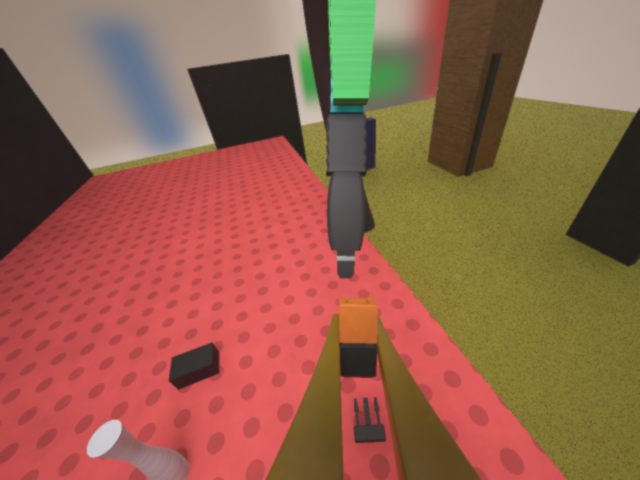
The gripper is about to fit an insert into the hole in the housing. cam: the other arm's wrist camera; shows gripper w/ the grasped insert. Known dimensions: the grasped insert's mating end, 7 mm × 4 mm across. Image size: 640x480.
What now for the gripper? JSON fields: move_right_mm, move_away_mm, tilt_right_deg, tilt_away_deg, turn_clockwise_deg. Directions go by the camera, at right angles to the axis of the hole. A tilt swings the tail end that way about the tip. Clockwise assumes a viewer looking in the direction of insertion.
{"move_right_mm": 4.4, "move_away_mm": -17.8, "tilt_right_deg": 0, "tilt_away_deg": -2, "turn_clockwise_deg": 0}
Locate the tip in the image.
(345, 277)
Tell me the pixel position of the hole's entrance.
(357, 301)
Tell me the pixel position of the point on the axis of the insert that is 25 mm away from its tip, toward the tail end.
(345, 215)
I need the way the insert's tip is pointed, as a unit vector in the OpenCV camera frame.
[-0.01, 1.00, -0.01]
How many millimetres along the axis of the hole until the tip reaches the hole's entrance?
3.9 mm
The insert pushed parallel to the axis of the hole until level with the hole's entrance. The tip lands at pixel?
(345, 287)
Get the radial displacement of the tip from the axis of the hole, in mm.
18.4 mm
